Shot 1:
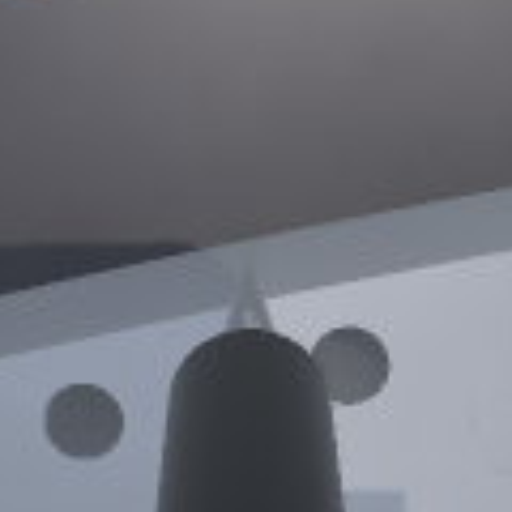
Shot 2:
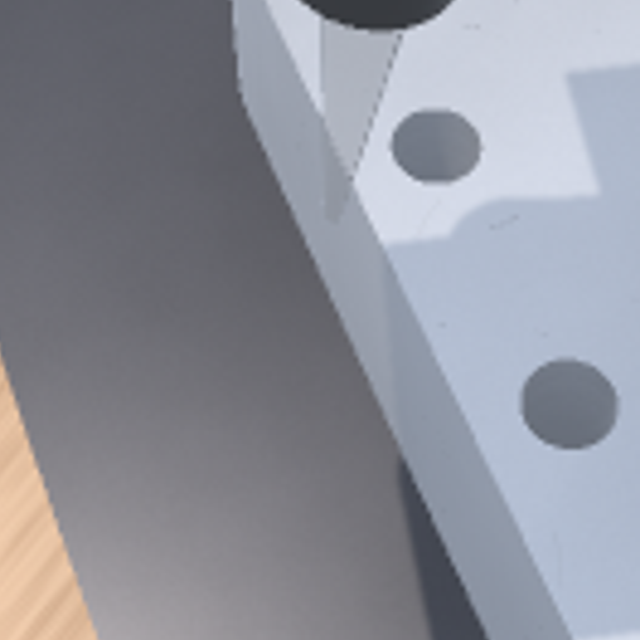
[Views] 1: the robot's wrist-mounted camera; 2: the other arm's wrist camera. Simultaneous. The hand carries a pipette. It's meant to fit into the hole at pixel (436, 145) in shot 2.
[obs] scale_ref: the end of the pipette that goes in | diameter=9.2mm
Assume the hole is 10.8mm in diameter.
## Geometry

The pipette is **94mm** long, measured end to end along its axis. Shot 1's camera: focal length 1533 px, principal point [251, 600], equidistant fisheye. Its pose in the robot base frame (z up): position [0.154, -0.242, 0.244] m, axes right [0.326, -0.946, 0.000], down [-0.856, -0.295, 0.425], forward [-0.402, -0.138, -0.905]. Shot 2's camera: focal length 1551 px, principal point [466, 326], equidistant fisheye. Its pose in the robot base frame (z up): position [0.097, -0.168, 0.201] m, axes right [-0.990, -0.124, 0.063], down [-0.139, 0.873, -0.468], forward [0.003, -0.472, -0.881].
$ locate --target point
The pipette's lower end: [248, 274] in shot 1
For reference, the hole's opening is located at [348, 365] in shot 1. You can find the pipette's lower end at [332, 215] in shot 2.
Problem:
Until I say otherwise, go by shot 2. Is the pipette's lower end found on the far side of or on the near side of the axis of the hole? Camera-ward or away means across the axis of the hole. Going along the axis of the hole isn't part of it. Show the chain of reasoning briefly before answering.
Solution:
Shot 2: tip at [332, 215], hole at [436, 145]
Shot 1: tip at [248, 274], hole at [348, 365]
Let g be the gap along the axis, d the offset away from shot 2's camera, and s the offset to the right in shot 2
s ≈ -11.5 mm
In shot 2 it looks -8.3 mm out along the axis: 0.57 g + 0.82 d + 0.05 s = -8.3
In shot 1 it looks -9.7 mm across the axis (right is positive): 0.91 d - 0.42 s = -9.7
Solving: g = 9.4 mm, d = -16.0 mm
Final answer: Near side
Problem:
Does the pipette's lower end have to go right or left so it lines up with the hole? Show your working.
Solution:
Tip at [332, 215], hole at [436, 145]
Gap along the axis ≈ 9.3 mm
Pushed straight in, it lands at [333, 259]
Its miss has a component of 99.0 px left
Scale that way ≈ 8.61 px/mm
Offset = 99.0 / 8.61 = 11.5 mm
Final answer: Right
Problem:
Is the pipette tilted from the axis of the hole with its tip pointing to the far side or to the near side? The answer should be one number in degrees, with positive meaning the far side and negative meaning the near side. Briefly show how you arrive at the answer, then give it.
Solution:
If it were straight, the pipette would be seen about 32° from end-on
It's seen about 33° from end-on
Its back end leans 33 - 32 = 1° to the far side, so its tip points to the near side
Final answer: -1
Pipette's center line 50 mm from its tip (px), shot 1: [249, 444]
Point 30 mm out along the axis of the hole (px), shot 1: [364, 440]
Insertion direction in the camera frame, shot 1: [0.00, -0.43, 0.91]
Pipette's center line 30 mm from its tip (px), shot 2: [360, 37]
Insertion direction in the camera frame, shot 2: [-0.06, 0.47, 0.88]
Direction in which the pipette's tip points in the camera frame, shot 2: [-0.16, 0.48, 0.86]
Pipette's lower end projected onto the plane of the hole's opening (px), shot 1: [249, 258]
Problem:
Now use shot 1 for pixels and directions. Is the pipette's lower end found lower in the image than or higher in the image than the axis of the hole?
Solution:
Higher
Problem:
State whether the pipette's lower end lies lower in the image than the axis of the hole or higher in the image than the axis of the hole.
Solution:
Higher
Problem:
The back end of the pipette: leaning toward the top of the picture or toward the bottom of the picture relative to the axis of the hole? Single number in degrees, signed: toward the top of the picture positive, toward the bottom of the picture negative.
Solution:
-6
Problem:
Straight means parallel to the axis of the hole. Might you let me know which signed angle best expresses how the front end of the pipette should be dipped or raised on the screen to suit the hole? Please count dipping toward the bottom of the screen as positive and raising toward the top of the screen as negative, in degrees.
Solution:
+6°
